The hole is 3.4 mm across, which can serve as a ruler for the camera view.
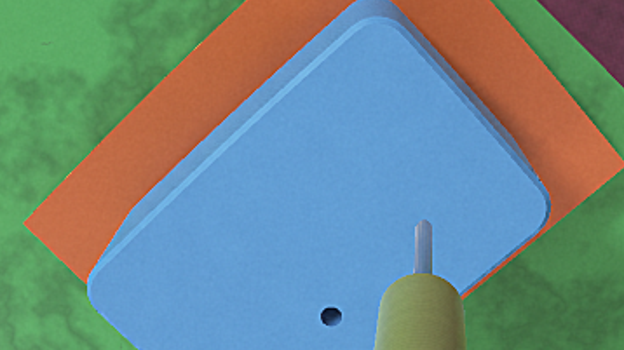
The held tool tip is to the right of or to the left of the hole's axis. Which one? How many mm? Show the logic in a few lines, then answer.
Tip at [424, 220], hole at [331, 316]
Gap along the axis ≈ 17.8 mm
Pushed straight in, it lands at [415, 181]
Its miss has a component of 92.9 px to the right
Scale that way ≈ 6.53 px/mm
Offset = 92.9 / 6.53 = 14.2 mm
=> 14.2 mm right
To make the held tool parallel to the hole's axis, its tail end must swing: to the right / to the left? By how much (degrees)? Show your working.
Tip at [424, 220]
30 mm back along its center line: [421, 315]
If it were straight, that would be at [445, 314]
The difference has a component of 23.5 px to the left
At about 9.61 px/mm, that's 23.5 / 9.61 = 2.4 mm
Its tail end leans asin(2.4 / 30) = 5° that way, so its tip points to the right
=> 5° right
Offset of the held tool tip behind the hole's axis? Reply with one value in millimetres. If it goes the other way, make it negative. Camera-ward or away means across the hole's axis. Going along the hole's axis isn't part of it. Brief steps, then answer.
Tip at [424, 220], hole at [331, 316]
Gap along the axis ≈ 17.8 mm
Pushed straight in, it lands at [415, 181]
Its miss has a component of 129.9 px toward the viewer
Scale that way ≈ 6.1 px/mm
Offset = 129.9 / 6.1 = 21.3 mm
=> -21.3
